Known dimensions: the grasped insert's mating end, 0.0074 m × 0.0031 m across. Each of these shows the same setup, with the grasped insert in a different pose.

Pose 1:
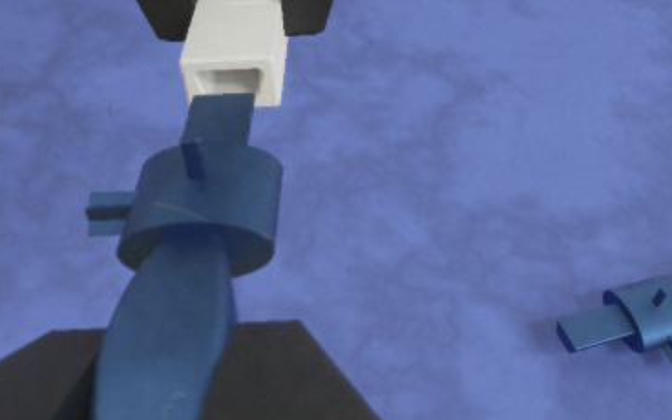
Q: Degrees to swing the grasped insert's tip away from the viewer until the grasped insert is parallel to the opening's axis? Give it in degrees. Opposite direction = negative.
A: 0

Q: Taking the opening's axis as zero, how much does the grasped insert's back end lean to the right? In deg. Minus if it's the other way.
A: 0

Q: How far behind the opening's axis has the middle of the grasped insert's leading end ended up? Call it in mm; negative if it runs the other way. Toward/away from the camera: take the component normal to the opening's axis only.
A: -0.1
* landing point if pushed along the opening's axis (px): (230, 83)

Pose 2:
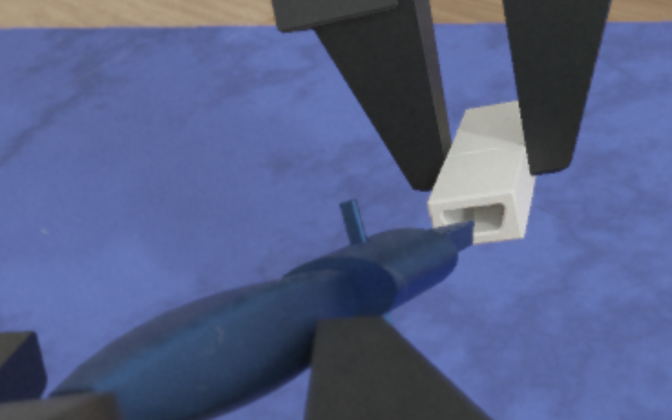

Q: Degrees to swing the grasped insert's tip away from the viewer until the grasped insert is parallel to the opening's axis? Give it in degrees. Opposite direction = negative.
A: -9

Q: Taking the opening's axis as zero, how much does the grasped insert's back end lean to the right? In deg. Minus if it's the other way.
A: -20

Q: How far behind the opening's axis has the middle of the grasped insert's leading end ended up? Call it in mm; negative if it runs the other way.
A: 0.0
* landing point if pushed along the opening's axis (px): (458, 215)

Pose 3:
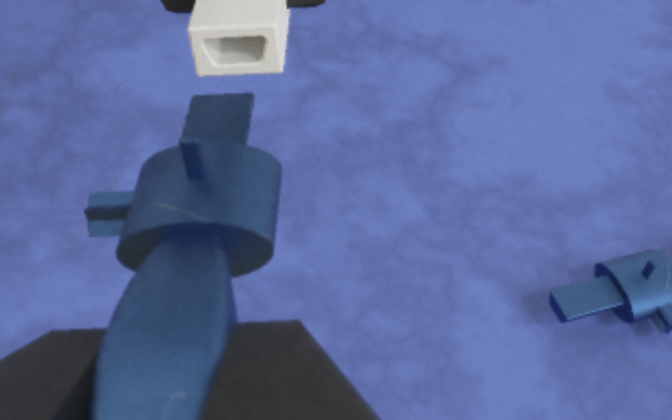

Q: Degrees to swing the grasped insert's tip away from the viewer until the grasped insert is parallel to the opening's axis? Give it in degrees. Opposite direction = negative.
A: 0

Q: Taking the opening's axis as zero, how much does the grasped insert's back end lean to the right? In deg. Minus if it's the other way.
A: 0

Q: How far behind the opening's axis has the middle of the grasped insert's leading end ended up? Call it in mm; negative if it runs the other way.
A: 0.0
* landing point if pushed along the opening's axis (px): (235, 51)
